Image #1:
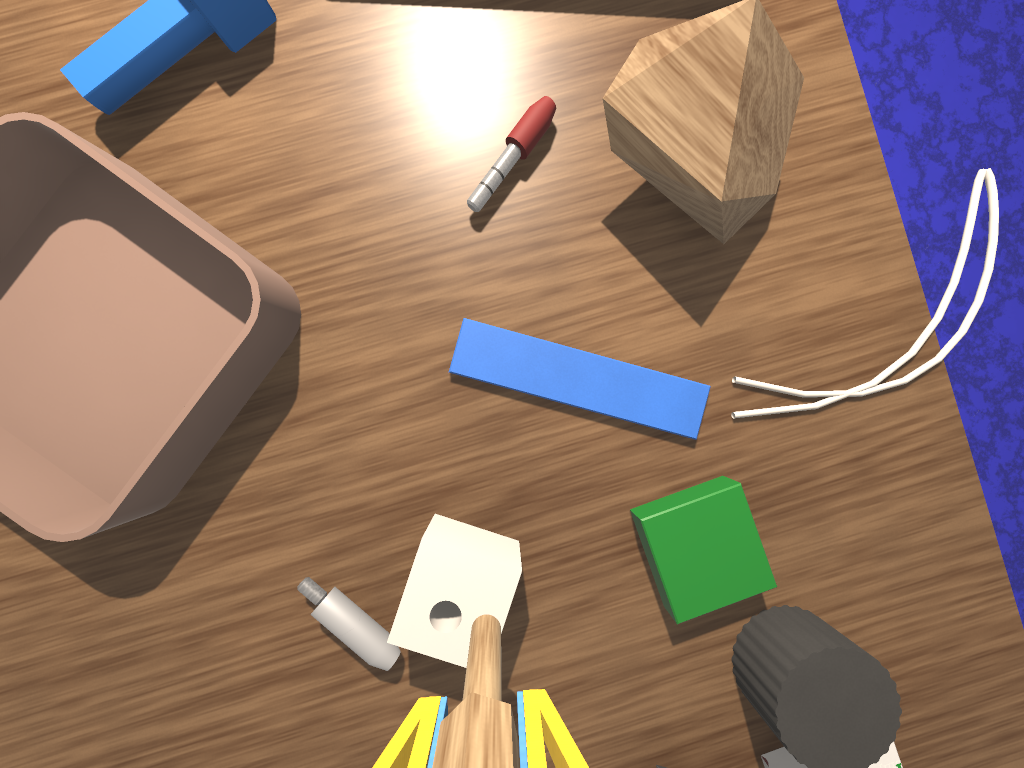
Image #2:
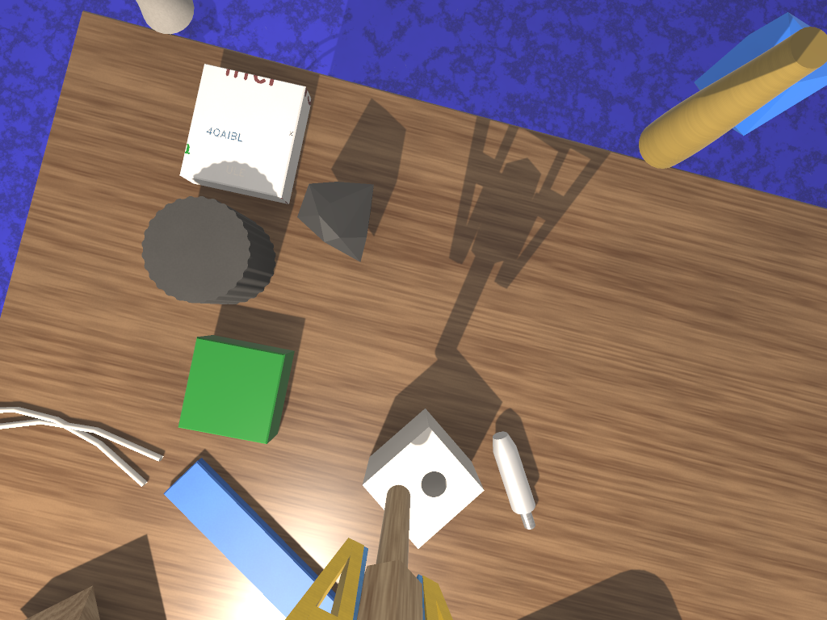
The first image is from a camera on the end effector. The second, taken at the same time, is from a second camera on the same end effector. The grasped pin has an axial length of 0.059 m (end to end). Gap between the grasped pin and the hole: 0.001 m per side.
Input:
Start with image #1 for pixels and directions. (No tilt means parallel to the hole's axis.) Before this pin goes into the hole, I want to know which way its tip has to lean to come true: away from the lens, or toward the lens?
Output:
Toward the lens
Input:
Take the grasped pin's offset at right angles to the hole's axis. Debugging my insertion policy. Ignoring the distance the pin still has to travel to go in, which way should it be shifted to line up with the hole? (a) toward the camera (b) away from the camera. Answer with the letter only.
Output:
b
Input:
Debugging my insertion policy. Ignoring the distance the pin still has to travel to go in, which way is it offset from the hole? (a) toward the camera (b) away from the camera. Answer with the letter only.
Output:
a
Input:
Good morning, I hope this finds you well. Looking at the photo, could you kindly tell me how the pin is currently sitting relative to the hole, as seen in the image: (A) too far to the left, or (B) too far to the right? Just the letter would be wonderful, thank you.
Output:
B
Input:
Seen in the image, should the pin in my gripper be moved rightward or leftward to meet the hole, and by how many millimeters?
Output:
Leftward, 13.7 mm
